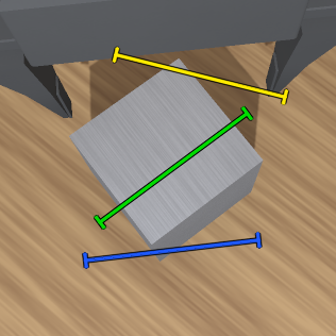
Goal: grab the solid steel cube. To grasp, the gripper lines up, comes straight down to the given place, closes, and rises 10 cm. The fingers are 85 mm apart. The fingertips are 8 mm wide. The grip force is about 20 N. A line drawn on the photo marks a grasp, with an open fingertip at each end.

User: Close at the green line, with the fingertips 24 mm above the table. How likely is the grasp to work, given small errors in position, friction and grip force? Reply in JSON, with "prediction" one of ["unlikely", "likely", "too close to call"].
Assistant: {"prediction": "likely"}
